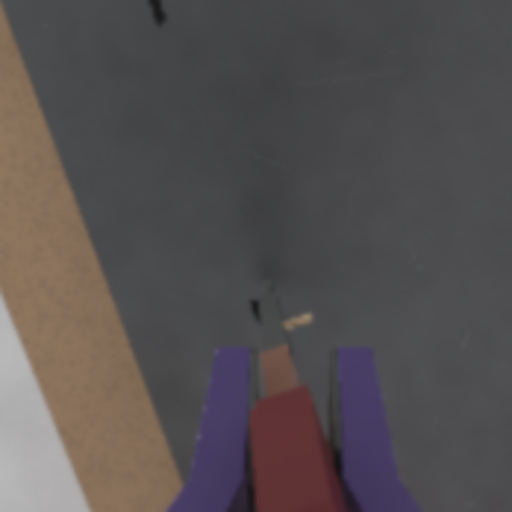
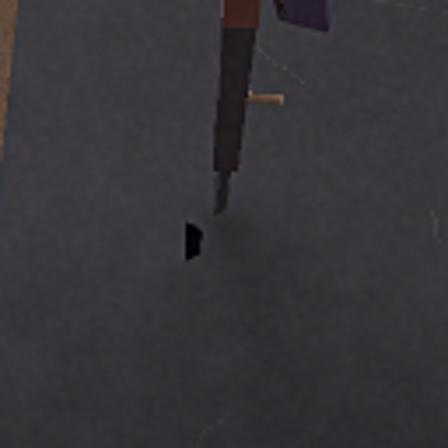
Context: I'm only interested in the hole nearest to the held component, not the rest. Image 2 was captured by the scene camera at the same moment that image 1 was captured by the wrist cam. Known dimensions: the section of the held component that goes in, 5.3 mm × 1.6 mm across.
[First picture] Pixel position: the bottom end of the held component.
(268, 290)
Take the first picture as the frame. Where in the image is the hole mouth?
(258, 312)
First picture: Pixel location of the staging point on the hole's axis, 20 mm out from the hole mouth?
(255, 355)
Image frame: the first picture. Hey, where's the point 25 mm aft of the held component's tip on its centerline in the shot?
(276, 334)
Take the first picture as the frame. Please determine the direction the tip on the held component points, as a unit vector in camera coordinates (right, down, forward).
[-0.07, -0.25, 0.97]
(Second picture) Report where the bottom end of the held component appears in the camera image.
(221, 199)
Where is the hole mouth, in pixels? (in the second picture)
(193, 240)
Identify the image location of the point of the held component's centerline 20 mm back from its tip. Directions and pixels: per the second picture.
(229, 108)
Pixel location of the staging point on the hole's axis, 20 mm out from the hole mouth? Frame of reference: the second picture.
(187, 156)
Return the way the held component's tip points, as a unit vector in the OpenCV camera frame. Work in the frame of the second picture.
[-0.09, 0.64, 0.76]
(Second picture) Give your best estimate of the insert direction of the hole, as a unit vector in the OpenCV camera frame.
[-0.01, 0.62, 0.79]
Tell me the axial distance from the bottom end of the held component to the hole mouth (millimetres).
2.7
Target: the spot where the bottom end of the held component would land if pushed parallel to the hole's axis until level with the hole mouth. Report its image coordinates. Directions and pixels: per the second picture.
(221, 210)
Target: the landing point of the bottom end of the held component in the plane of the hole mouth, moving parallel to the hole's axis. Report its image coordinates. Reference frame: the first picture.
(269, 285)
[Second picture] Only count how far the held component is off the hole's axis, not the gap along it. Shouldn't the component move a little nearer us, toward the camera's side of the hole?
Yes
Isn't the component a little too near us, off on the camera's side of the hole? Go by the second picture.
No
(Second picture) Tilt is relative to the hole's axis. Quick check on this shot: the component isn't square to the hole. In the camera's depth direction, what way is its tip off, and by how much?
Toward the camera, 1.9°
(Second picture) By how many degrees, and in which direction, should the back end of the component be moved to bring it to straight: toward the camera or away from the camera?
1.9°, toward the camera
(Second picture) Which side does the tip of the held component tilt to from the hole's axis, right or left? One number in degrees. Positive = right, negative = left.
-4.9
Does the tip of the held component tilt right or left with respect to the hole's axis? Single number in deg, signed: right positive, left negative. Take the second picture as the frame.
-4.9
